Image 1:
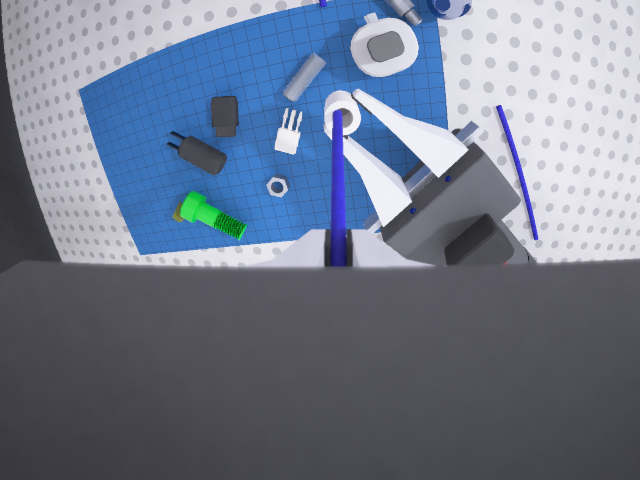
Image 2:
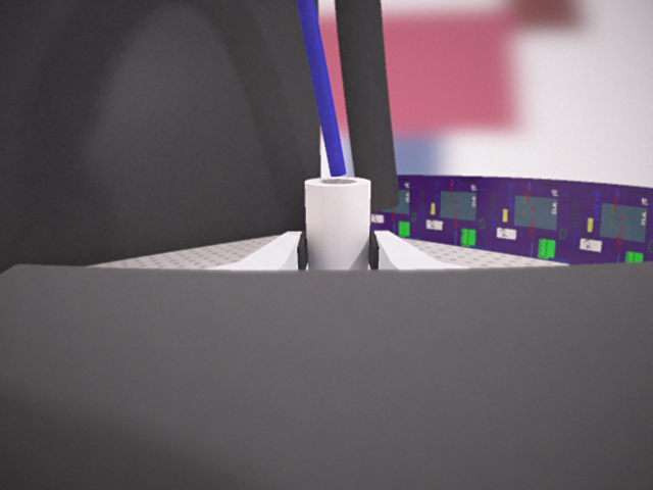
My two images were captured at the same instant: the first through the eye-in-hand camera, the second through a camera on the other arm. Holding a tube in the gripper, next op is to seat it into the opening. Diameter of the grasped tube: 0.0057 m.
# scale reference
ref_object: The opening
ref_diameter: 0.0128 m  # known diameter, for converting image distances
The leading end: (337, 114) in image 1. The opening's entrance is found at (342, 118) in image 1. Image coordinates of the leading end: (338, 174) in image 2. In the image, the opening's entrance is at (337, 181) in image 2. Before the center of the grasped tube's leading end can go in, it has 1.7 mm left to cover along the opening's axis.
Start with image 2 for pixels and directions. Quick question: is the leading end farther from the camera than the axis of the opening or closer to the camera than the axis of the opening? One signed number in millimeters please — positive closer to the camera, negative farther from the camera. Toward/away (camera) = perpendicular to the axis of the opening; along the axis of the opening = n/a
-4.4

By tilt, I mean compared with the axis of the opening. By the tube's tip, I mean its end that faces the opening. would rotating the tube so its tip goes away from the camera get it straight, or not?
no
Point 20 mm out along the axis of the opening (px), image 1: (344, 127)
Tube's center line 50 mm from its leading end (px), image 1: (337, 161)
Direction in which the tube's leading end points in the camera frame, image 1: [0.01, -0.74, 0.67]
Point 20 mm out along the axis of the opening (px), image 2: (337, 121)
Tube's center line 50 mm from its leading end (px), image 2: (311, 30)
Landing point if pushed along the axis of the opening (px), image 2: (338, 179)
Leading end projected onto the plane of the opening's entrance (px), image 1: (337, 113)

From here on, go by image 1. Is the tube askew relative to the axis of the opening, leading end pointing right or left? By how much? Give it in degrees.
Right, 1.0 degrees

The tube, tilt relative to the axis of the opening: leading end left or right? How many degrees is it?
Right, 1.0 degrees
